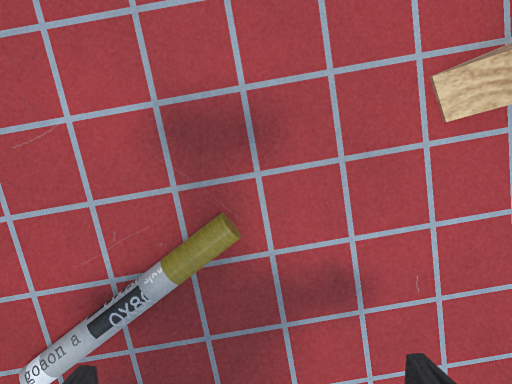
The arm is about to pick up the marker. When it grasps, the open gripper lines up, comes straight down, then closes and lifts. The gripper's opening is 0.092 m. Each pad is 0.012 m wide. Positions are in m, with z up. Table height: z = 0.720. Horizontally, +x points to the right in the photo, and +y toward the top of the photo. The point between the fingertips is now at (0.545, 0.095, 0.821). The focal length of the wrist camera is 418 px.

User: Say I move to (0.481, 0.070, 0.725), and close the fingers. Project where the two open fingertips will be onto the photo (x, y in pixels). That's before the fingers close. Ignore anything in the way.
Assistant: (42, 304) and (215, 298)

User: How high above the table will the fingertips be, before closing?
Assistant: 0.005 m

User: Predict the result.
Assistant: It's held firmly, and lifts cleanly.
